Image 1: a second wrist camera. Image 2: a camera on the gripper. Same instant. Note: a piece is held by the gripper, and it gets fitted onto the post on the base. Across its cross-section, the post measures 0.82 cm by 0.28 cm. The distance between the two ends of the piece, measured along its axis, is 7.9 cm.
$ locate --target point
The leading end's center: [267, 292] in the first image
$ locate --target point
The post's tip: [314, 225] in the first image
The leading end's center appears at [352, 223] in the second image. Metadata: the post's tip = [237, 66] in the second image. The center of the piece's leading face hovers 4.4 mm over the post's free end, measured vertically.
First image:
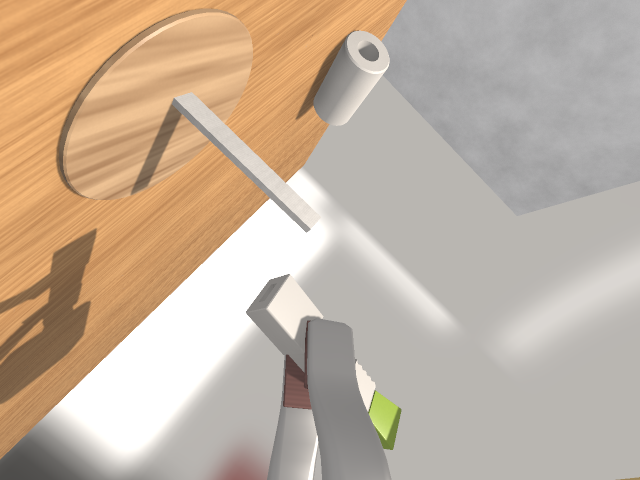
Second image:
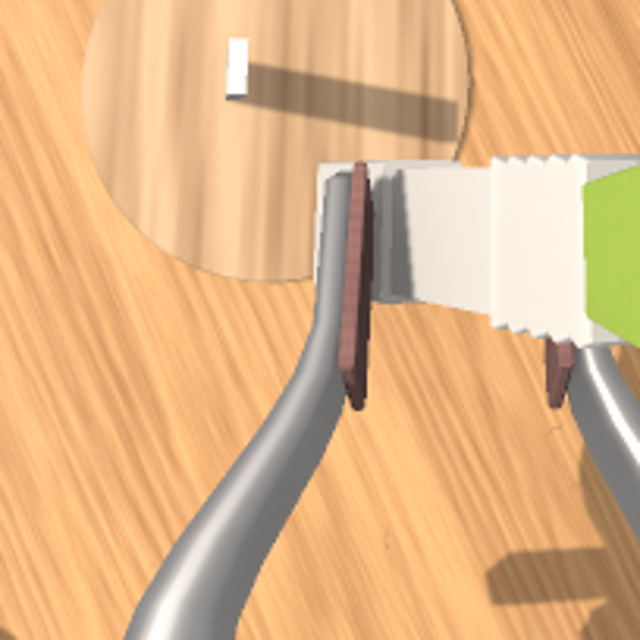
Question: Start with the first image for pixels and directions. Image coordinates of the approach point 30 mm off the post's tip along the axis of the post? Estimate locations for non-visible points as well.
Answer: [373, 282]
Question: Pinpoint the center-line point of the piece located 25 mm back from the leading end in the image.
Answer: [308, 341]
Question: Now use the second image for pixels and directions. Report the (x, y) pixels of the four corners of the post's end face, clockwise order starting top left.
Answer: [229, 38], [248, 38], [246, 94], [226, 94]
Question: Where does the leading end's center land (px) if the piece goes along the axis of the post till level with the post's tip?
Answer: [348, 220]
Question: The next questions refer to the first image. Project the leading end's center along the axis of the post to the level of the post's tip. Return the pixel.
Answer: [258, 283]
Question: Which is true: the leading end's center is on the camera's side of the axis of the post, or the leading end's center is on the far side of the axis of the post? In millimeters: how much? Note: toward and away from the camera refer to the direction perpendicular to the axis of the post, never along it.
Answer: 1 mm to the camera's side
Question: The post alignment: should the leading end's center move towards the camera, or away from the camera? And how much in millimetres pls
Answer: 1 mm away
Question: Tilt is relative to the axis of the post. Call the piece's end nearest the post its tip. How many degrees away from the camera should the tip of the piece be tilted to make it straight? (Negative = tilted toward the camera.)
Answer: 15°
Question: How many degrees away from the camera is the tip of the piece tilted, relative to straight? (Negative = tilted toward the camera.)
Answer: -15°
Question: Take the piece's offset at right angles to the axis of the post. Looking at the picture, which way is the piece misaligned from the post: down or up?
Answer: Down
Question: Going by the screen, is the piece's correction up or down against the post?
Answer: The correction is up on the screen.
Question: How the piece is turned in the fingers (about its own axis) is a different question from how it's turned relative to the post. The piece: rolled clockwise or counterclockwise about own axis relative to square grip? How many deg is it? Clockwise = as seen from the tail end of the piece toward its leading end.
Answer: 0 degrees
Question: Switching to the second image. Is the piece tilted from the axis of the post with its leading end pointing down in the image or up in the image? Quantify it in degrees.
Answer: 3 degrees down
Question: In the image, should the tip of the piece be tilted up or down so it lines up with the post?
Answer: up
